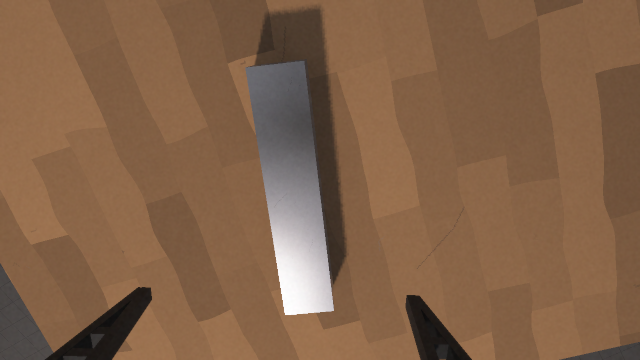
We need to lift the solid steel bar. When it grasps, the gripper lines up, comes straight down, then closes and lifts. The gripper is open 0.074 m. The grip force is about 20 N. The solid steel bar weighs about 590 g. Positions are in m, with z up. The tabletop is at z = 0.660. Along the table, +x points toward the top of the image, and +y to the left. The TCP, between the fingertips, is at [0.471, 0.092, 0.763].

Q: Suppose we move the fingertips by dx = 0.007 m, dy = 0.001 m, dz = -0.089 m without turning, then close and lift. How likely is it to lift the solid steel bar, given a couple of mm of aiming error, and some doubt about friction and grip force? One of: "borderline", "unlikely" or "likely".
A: likely
